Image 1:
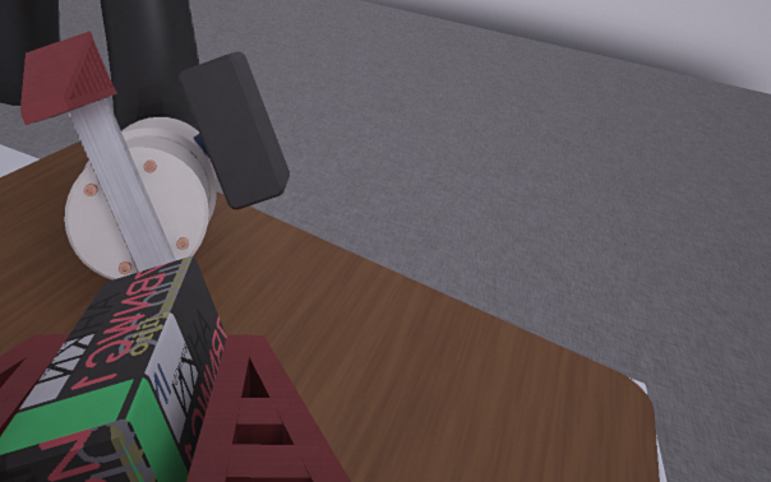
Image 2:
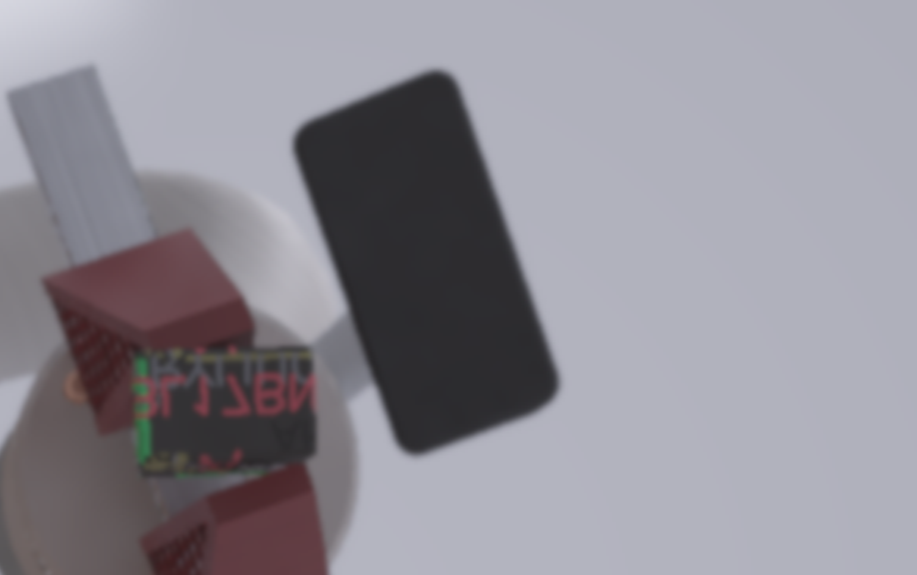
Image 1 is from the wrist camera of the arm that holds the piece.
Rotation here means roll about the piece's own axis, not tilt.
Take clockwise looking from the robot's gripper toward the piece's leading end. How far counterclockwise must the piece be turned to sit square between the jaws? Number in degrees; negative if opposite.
-17.8
